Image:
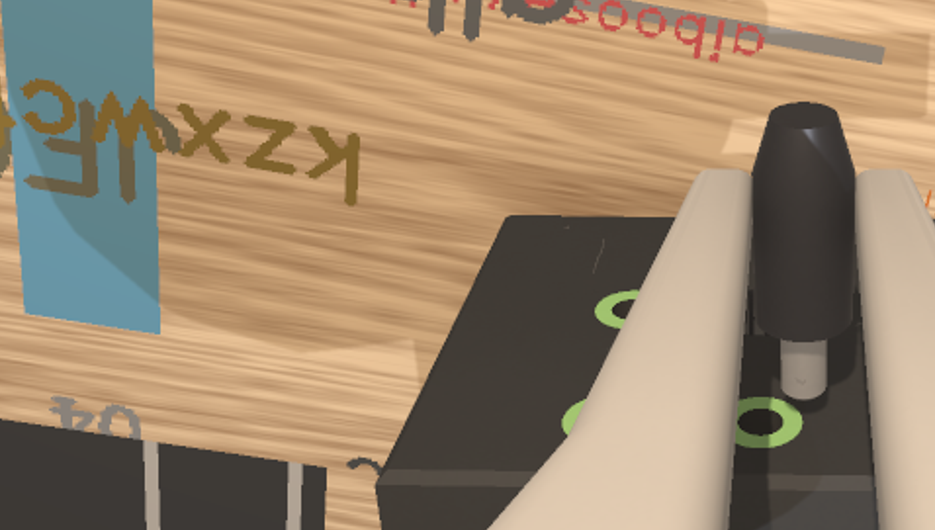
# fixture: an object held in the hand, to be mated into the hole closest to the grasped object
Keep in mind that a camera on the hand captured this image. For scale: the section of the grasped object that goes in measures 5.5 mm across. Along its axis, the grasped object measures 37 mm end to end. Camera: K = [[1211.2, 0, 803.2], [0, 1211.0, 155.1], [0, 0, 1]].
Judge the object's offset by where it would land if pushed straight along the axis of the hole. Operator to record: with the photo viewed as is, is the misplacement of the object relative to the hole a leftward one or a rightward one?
Rightward
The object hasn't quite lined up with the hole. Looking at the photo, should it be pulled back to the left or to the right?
It should be pulled back to the left.
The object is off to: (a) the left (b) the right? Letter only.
b
